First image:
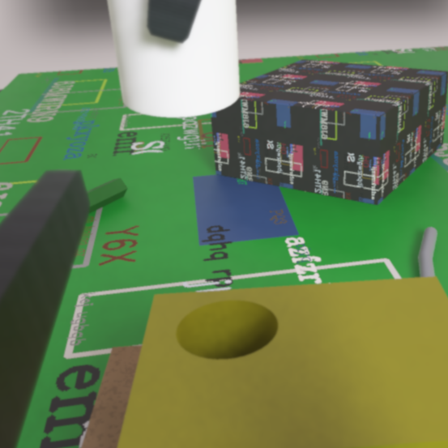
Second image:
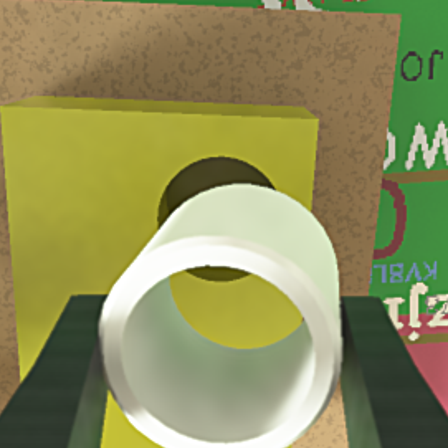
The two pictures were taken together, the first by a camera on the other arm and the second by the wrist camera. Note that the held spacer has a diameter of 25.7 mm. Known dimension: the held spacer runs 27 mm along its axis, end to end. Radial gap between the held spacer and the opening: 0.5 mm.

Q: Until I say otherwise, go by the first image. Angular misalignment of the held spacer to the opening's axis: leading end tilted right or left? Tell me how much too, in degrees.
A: left, 0.8 deg

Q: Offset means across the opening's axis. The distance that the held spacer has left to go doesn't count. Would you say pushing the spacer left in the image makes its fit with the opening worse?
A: Yes

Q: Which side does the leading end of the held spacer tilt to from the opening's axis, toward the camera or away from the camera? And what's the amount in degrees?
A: away, 7.0 deg

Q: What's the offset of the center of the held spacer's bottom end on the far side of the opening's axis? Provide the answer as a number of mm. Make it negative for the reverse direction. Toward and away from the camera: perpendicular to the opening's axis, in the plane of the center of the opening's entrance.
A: 4

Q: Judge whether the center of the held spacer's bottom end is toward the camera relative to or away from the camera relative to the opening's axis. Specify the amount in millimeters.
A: away, 4 mm
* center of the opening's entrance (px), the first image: [227, 327]
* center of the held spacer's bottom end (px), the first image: [181, 94]
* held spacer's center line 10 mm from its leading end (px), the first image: [177, 49]
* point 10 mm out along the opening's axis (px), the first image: [224, 295]
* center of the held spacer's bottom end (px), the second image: [242, 279]
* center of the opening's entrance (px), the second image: [220, 221]
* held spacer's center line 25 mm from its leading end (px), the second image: [218, 352]
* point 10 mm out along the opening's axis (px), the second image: [220, 232]
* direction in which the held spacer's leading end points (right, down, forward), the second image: [0.12, -0.41, 0.90]
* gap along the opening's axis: 61 mm
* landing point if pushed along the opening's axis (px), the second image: [236, 196]
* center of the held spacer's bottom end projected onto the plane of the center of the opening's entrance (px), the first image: [207, 322]

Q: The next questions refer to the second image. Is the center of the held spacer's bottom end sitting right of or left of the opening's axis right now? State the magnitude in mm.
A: right, 3 mm
